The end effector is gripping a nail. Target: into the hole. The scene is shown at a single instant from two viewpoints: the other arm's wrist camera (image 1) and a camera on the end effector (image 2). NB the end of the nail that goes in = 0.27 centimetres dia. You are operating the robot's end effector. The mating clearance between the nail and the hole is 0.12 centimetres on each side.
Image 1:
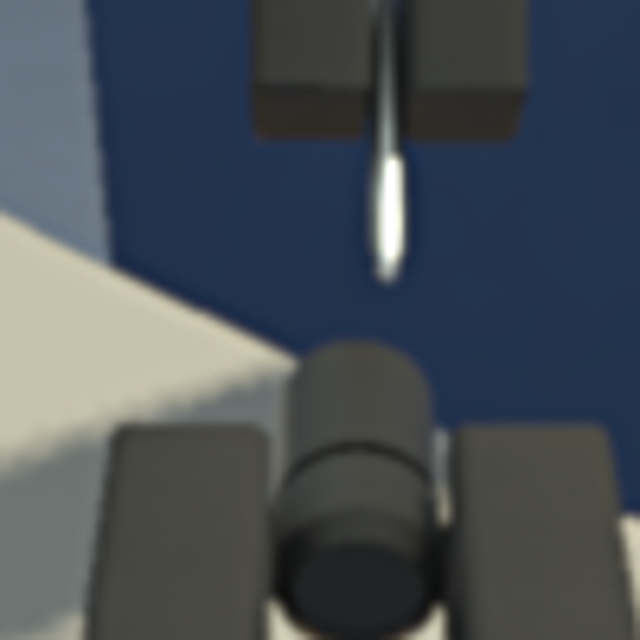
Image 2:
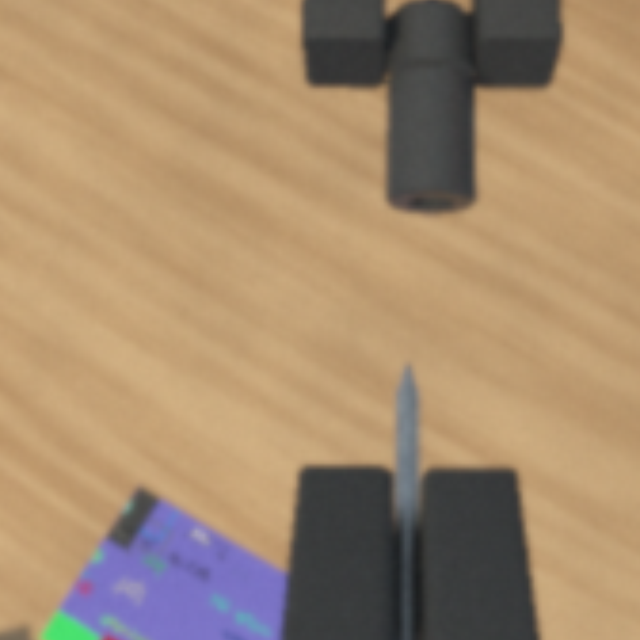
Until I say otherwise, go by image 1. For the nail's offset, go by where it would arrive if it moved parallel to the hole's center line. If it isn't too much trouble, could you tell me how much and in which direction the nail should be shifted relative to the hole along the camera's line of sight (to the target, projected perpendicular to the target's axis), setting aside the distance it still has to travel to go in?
1.0 mm away from the camera
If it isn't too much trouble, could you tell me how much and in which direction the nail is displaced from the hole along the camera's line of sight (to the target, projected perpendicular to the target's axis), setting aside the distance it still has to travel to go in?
1.0 mm toward the camera
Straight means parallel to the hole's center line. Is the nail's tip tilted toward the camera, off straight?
No.
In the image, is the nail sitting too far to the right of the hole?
Yes
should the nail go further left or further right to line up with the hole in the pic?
further left
